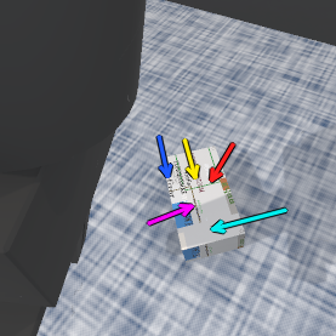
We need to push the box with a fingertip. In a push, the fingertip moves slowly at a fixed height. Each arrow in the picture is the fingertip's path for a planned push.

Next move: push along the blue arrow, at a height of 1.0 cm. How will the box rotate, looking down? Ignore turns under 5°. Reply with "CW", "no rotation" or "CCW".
CCW
